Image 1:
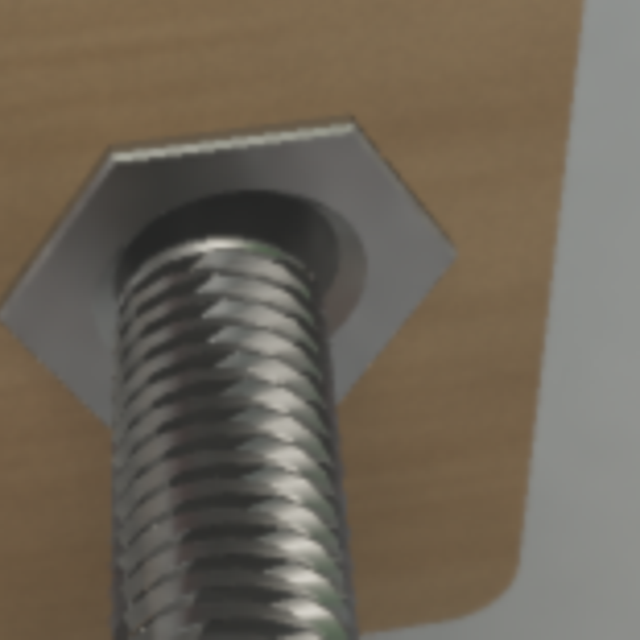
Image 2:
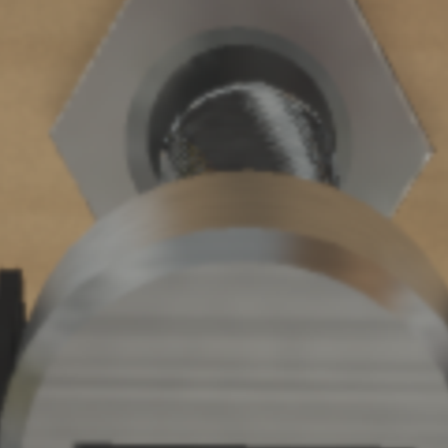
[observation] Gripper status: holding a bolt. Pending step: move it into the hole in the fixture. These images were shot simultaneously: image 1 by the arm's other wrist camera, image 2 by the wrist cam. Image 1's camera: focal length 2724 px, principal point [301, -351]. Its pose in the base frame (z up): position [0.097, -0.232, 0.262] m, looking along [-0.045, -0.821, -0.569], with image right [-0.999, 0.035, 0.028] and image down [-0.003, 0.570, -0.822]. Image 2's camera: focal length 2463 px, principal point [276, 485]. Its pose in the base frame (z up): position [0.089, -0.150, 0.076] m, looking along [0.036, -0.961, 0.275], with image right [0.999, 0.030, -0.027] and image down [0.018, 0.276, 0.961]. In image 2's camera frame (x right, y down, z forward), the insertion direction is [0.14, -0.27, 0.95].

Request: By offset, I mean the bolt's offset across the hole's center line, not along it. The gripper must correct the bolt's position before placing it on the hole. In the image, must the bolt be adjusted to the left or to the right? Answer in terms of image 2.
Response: To the left
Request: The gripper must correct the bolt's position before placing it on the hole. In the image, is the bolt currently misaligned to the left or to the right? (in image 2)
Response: To the right
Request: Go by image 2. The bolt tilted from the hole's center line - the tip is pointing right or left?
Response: left
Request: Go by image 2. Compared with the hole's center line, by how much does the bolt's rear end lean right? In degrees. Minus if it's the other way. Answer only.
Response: 8
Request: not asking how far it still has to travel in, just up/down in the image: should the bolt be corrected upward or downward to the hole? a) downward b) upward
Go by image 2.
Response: b
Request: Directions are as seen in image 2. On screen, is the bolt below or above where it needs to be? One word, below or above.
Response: below
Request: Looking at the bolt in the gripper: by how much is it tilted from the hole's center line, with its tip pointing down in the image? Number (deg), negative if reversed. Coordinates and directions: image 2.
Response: -6
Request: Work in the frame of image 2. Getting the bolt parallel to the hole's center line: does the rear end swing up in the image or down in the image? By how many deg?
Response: up, 6°
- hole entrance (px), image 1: [231, 290]
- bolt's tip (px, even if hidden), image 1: [220, 314]
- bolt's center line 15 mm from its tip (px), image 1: [227, 467]
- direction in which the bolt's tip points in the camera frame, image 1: [-0.06, -0.48, 0.87]
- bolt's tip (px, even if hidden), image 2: [248, 168]
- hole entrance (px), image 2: [238, 143]
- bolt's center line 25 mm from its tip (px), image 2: [247, 248]
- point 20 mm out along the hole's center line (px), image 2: [201, 176]
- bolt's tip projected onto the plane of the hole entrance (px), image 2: [254, 162]
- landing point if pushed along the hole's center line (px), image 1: [211, 277]
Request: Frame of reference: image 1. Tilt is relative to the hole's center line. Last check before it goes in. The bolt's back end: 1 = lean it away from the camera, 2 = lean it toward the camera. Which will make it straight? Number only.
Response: 1
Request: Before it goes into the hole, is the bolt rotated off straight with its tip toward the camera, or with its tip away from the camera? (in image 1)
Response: It's rotated with its tip away from the camera.
